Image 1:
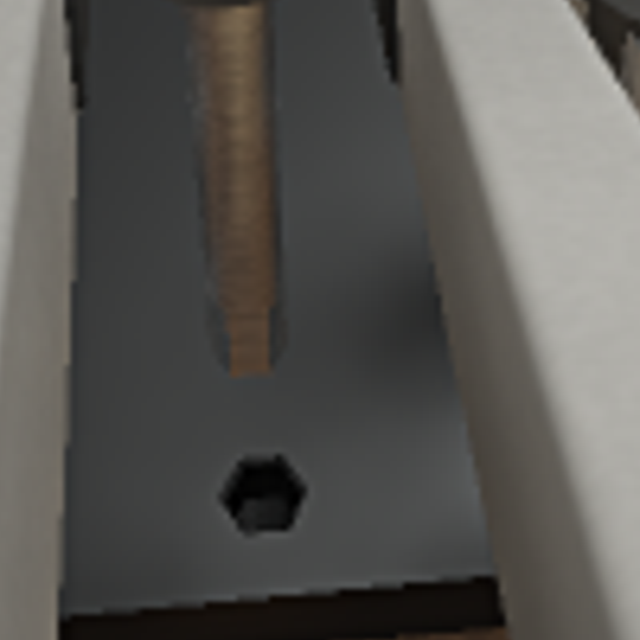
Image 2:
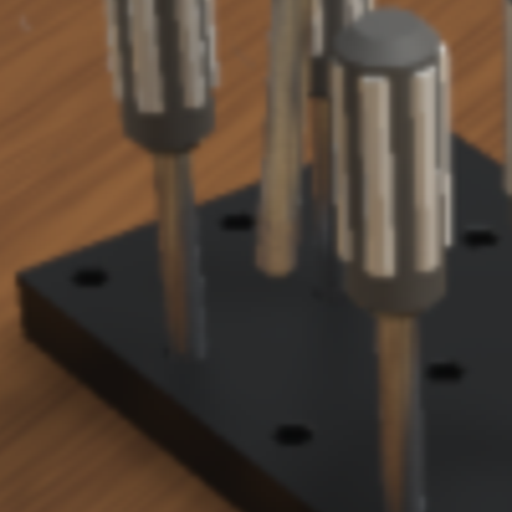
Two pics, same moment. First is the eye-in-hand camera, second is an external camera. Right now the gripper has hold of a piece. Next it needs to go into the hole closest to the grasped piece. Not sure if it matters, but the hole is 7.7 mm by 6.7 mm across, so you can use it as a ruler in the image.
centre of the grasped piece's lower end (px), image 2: (276, 268)
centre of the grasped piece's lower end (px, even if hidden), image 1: (249, 349)
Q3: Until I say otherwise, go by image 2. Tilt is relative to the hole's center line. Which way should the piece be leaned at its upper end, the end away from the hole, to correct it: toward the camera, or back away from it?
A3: Toward the camera
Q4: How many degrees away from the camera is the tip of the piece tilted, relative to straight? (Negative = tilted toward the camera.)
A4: -3°
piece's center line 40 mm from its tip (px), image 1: (230, 44)
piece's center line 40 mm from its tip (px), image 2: (290, 39)
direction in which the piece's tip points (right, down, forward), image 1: [0.02, 0.75, 0.66]
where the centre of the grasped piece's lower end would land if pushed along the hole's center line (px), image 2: (286, 434)
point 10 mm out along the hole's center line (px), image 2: (289, 382)
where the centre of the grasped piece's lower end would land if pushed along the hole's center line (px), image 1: (262, 505)
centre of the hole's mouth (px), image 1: (263, 494)
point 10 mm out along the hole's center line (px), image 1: (260, 450)
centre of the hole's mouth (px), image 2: (292, 432)
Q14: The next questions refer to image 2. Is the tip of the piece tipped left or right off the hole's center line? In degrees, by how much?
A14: left, 7°
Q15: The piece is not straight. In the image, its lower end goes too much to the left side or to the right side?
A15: left
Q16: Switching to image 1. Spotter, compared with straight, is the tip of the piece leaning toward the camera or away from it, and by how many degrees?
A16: Toward the camera, 7°
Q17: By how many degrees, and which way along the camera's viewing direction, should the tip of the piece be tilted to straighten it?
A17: 7° away from the camera
